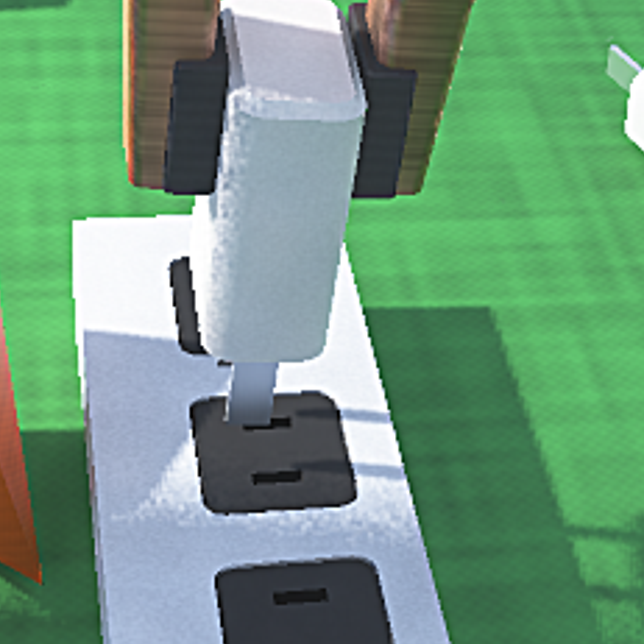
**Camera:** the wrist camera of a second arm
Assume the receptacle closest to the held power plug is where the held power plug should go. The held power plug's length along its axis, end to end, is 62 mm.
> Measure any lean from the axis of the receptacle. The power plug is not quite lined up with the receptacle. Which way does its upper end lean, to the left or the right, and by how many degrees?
To the right, 5.1°
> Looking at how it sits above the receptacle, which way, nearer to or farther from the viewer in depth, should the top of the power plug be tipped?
Away from the viewer
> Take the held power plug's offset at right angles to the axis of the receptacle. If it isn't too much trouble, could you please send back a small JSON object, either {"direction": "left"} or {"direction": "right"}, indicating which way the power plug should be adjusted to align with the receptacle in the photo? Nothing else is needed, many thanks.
{"direction": "right"}
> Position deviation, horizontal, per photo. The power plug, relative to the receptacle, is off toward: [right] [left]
Left
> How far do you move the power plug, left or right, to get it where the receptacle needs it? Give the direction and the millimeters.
4.6 mm right
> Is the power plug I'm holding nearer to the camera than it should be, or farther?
It's farther than it should be.
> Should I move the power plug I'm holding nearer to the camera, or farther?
I should move it nearer.
